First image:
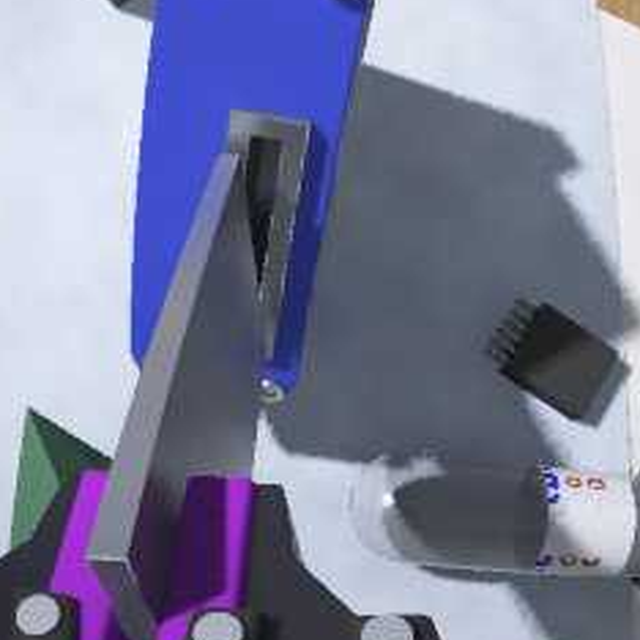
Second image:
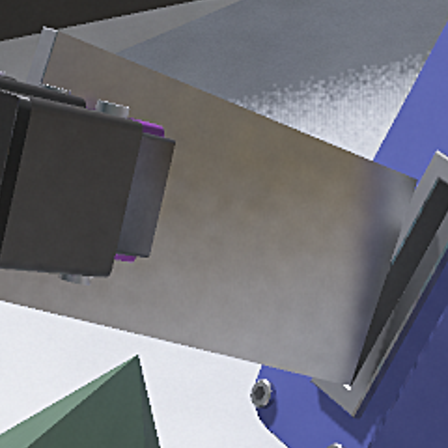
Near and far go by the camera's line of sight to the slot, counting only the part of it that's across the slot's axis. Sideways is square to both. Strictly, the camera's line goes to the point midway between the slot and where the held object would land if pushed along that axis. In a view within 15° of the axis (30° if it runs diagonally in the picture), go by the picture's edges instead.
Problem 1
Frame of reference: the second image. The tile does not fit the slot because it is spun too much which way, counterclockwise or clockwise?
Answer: counterclockwise
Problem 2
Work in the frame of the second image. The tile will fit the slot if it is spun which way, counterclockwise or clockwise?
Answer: clockwise
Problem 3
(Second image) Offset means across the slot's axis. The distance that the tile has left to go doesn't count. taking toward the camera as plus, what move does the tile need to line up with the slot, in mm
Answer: +1 mm
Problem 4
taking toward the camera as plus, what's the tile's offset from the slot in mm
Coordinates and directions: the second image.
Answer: -1 mm
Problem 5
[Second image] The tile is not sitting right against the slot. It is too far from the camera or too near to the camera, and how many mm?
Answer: Too far from the camera, by 1 mm.
